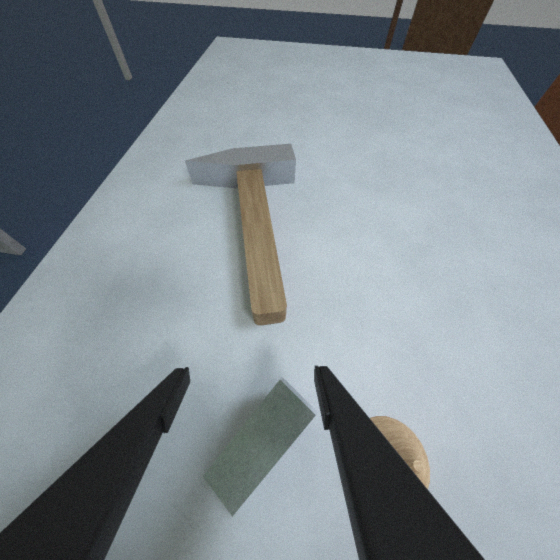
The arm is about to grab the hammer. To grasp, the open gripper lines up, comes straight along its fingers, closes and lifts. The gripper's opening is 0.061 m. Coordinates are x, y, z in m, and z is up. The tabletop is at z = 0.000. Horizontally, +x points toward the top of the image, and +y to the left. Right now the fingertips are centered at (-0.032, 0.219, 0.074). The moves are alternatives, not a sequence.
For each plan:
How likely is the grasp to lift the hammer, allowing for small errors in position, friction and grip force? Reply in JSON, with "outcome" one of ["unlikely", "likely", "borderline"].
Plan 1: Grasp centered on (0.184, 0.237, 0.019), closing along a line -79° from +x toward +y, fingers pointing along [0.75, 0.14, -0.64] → {"outcome": "borderline"}
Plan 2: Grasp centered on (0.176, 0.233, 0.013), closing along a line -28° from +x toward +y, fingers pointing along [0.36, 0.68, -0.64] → {"outcome": "unlikely"}
